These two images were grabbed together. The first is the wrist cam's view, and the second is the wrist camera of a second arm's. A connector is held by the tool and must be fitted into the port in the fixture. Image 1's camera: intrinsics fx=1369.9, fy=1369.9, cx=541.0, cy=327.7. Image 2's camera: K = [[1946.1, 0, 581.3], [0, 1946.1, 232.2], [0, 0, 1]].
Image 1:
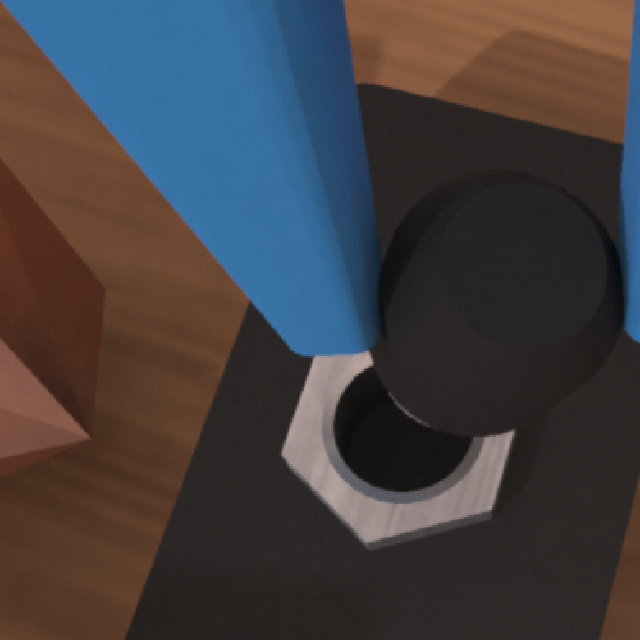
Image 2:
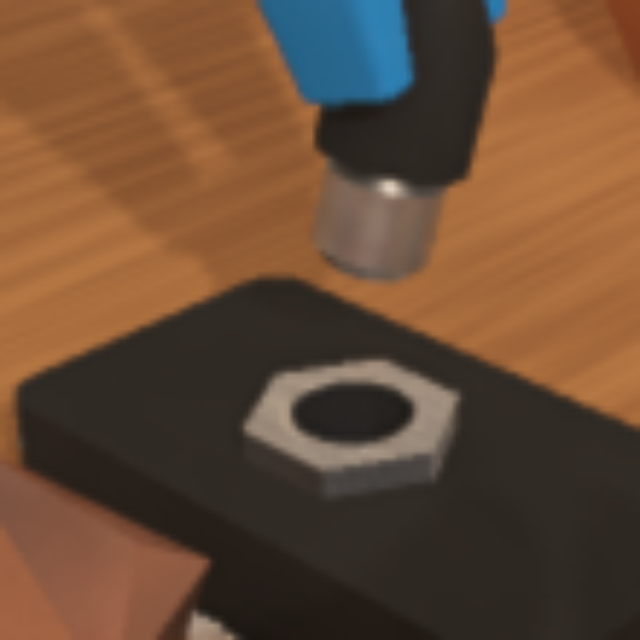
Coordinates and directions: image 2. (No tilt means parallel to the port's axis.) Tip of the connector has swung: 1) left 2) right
1

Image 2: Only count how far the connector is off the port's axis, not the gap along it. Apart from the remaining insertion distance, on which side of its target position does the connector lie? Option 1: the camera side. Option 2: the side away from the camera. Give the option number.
2

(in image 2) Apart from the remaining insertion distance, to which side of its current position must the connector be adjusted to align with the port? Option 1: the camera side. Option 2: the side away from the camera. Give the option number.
1

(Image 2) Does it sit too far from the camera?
Yes.

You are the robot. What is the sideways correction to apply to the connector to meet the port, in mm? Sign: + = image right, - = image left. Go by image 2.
-1.8 mm

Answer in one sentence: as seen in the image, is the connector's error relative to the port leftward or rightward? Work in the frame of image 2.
Its error is rightward.

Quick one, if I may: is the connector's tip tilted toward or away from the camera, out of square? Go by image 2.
Toward

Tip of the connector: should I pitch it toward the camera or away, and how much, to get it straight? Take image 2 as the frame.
Away, 5°
